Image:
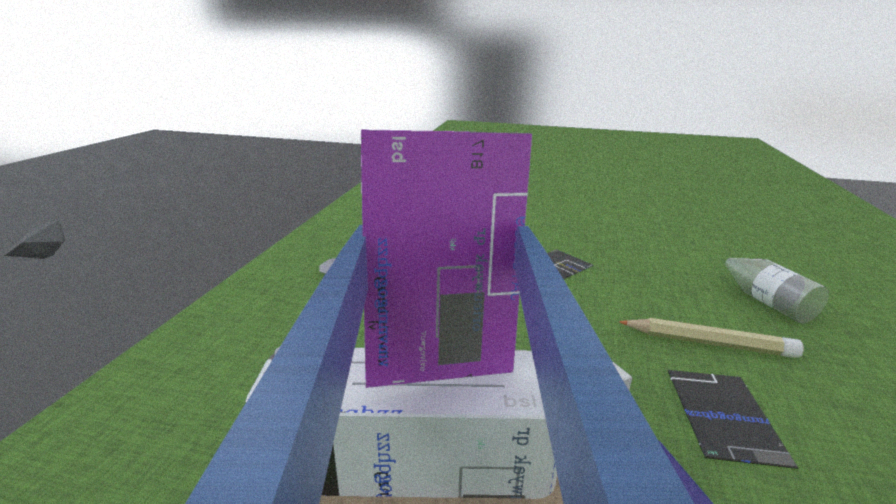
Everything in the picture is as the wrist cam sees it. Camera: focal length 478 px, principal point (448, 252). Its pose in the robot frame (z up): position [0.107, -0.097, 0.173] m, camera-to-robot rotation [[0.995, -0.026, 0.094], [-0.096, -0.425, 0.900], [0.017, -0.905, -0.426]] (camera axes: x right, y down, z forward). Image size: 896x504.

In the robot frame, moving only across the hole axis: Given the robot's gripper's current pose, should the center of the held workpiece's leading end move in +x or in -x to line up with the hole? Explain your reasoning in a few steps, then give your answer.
Move right ≈ -4.8 mm, along [1.00, -0.08, 0.00]
Move away from the camera ≈ -1.0 mm, along [0.08, 1.00, 0.00]
x: -4.8 × 1.0 + -1.0 × 0.08 = -4.9 mm
Final answer: -x
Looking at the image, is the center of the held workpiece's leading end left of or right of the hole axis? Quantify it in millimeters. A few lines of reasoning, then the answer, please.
Tip at (442, 379), hole at (428, 384)
Gap along the axis ≈ 1.6 mm
Pushed straight in, it lands at (442, 383)
Its miss has a component of 13.5 px right
Scale that way ≈ 2.8 px/mm
Offset = 13.5 / 2.8 = 4.8 mm
Final answer: right, 4.8 mm
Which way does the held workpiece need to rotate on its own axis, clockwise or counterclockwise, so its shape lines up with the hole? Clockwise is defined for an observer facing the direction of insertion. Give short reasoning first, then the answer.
Across its tip, its midline runs from (369, 387) to (509, 372)
Matched to the hole, that would run from (370, 377) to (513, 381)
So it's rolled about 14° counterclockwise
Final answer: clockwise
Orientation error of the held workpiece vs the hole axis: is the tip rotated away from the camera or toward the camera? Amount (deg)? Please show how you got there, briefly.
If it were straight, the held workpiece would be seen about 50° from end-on
It's seen about 59° from end-on
Its top leans 59 - 50 = 9° away from the camera, so its tip points toward the camera
Final answer: toward, 9°
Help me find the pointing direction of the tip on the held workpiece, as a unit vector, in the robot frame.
[-0.03, -0.15, -0.99]
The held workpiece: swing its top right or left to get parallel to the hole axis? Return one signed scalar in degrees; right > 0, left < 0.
-1
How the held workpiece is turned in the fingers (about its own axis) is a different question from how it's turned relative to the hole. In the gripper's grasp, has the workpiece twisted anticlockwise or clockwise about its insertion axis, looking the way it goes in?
Anticlockwise
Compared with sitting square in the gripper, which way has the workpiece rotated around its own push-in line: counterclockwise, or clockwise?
It has rotated counterclockwise, by 14 degrees.
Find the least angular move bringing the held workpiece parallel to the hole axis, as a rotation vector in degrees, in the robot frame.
[9, -2, 0]
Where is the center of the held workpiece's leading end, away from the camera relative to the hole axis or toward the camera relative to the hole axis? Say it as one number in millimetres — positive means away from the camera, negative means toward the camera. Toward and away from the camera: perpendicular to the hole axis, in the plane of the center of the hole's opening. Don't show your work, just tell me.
1.0
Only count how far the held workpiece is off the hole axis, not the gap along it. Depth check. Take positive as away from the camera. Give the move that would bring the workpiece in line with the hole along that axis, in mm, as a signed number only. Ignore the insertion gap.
-1.0
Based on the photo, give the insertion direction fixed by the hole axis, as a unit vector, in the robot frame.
[0.00, 0.00, -1.00]
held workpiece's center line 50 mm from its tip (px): (446, 244)
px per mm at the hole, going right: 2.8
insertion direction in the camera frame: [-0.02, 0.90, 0.43]
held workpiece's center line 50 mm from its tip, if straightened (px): (443, 252)
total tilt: 9°
